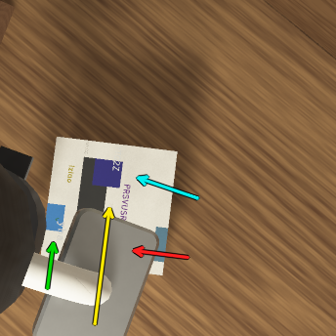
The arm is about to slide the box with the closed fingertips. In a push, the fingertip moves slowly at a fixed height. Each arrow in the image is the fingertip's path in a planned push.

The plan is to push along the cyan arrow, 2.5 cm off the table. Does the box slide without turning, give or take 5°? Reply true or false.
false
